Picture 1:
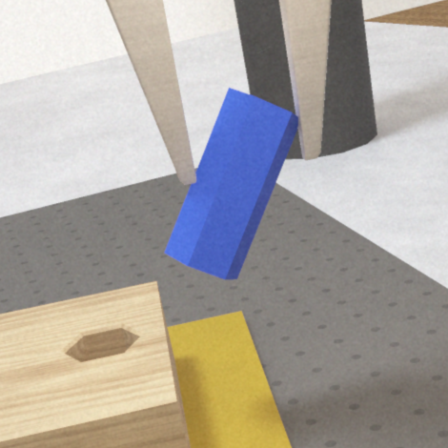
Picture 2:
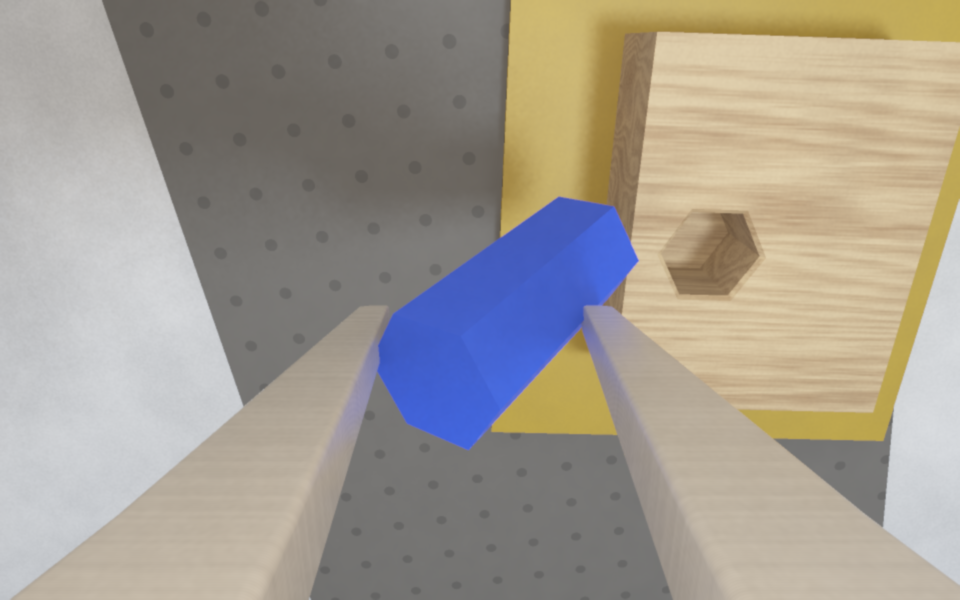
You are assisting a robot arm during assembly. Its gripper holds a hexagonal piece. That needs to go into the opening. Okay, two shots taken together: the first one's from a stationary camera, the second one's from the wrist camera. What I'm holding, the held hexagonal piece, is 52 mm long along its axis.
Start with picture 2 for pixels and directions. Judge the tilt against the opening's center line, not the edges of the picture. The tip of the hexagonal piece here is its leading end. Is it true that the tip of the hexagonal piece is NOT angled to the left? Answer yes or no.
yes
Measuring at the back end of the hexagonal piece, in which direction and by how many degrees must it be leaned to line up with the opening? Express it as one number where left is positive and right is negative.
-34°
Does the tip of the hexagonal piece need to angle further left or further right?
Further left
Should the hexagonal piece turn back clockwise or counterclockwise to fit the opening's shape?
clockwise
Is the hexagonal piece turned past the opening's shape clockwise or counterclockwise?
counterclockwise
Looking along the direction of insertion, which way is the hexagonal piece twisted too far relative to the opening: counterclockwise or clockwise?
counterclockwise
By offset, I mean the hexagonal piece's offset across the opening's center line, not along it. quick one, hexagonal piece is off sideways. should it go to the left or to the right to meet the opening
to the right
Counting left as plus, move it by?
-34.5 mm
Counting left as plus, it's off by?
34.5 mm
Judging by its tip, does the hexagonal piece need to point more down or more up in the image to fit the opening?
down
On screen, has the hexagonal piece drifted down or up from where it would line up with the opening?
Up
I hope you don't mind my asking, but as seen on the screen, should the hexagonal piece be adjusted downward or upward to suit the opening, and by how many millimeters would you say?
Downward, 8.5 mm
